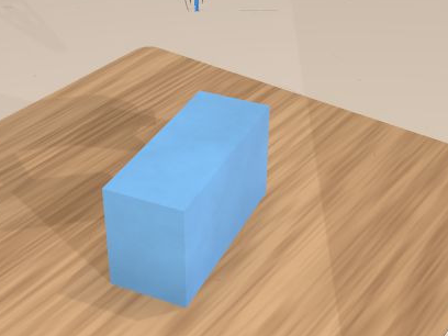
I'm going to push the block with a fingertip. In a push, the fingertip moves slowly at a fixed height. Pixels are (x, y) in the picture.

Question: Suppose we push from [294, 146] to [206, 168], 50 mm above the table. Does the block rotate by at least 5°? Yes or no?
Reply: Yes
